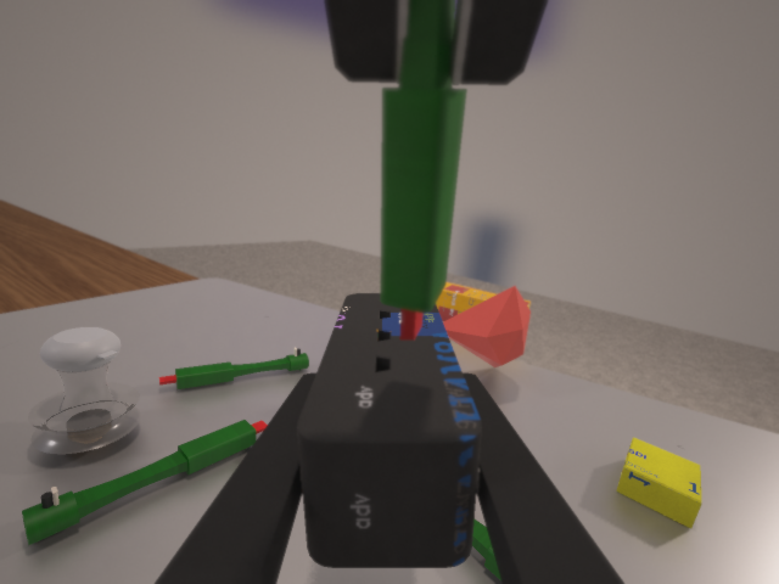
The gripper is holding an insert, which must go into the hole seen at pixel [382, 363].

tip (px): [412, 332]
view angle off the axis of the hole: 63°
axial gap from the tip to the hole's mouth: 10.3 mm
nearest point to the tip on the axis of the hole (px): [382, 314]
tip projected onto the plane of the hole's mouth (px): [411, 386]
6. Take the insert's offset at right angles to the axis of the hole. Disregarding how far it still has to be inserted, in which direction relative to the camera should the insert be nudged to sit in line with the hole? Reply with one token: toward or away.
away
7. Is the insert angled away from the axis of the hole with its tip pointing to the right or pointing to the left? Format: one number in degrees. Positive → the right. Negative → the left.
-1
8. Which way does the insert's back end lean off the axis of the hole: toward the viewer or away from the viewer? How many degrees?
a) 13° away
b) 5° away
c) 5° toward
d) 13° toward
d
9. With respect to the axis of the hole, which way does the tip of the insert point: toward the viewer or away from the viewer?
away
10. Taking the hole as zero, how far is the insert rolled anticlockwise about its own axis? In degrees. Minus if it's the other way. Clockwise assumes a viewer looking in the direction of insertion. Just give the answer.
-22
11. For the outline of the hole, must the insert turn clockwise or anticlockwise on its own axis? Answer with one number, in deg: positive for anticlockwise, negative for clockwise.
22
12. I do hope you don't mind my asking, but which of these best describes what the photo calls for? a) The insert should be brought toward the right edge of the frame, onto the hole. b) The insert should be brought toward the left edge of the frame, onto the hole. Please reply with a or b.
b
